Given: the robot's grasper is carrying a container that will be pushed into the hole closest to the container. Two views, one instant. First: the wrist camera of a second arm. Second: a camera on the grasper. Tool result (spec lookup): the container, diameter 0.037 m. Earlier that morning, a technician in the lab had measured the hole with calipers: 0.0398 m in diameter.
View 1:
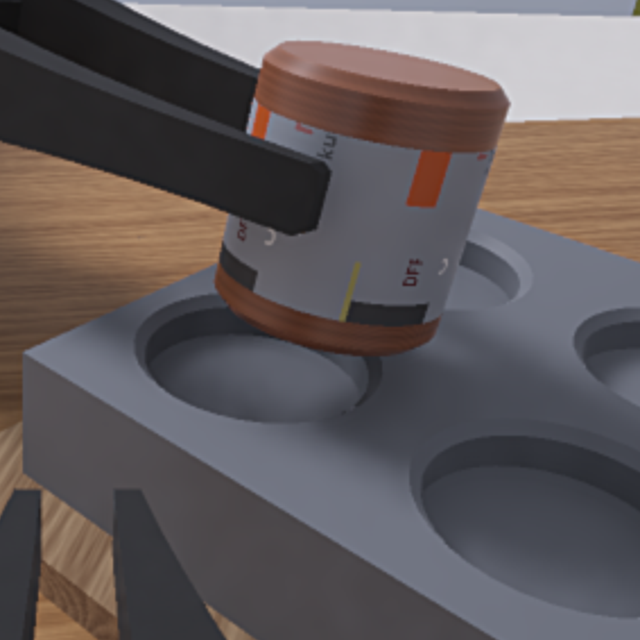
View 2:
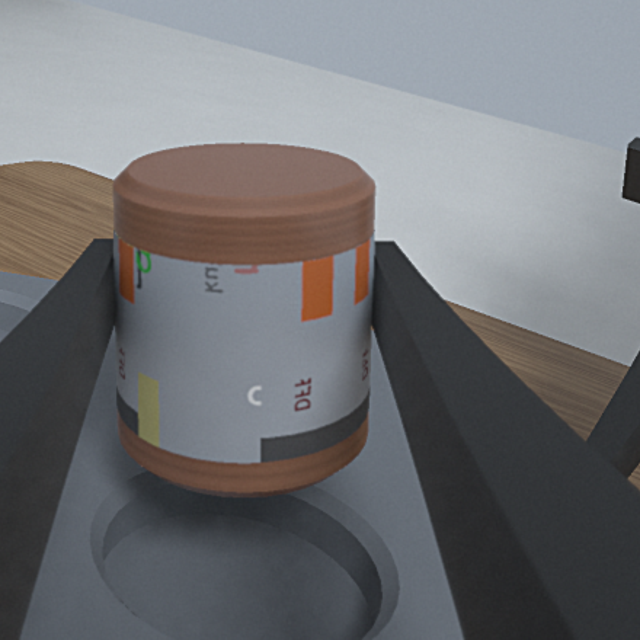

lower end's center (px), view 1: (320, 312)
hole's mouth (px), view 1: (256, 351)
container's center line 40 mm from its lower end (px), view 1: (386, 70)
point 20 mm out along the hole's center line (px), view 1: (270, 250)
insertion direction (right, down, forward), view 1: [-0.02, 0.85, 0.53]
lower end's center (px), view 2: (242, 434)
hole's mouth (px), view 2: (245, 547)
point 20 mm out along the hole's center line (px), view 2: (269, 417)
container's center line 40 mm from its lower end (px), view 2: (244, 173)
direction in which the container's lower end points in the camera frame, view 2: [0.00, 0.98, 0.18]
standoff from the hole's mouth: 11.5 mm
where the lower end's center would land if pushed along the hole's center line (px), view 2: (230, 503)
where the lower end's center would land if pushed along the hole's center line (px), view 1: (310, 370)
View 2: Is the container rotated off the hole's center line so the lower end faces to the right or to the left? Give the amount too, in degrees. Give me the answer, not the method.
right, 9 deg
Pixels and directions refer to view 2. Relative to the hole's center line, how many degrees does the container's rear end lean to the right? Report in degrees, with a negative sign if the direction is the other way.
-9
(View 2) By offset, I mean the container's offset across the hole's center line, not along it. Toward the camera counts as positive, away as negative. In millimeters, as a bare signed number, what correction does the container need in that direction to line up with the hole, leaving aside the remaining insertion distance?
9.7
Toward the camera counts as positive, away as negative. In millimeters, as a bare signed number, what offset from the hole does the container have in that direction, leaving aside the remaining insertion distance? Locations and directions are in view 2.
-9.7
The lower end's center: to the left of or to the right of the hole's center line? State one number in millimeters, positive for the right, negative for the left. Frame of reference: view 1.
9.7
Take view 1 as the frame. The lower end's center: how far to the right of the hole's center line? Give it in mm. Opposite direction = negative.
9.7
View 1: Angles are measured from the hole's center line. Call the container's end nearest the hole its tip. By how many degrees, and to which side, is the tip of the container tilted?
5° to the left
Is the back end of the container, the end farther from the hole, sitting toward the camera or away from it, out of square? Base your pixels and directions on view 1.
Away from it
